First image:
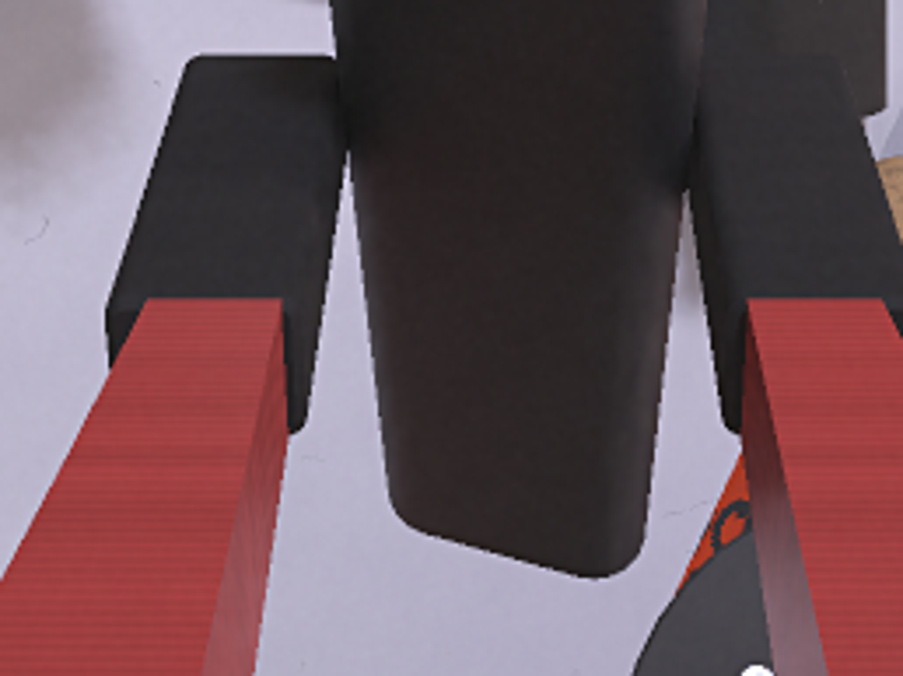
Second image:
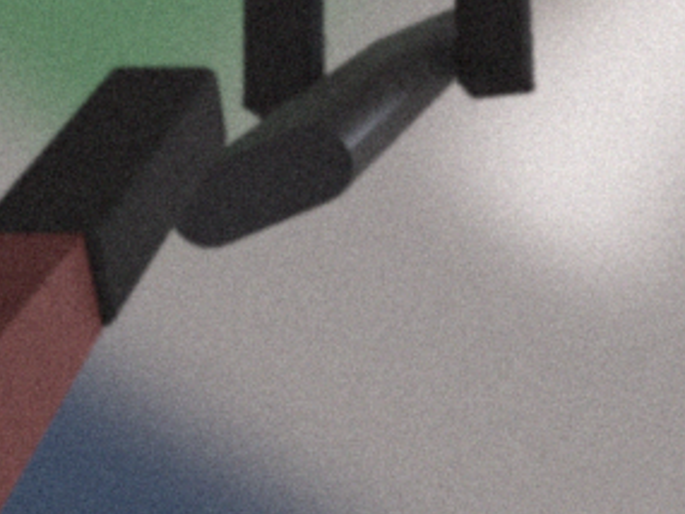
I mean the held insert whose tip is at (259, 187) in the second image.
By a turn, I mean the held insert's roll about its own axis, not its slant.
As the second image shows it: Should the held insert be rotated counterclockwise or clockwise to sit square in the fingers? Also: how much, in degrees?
17 degrees clockwise
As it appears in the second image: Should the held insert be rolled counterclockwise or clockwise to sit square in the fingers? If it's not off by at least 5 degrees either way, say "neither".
Clockwise
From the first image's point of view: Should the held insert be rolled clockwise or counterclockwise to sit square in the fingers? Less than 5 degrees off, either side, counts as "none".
Counterclockwise
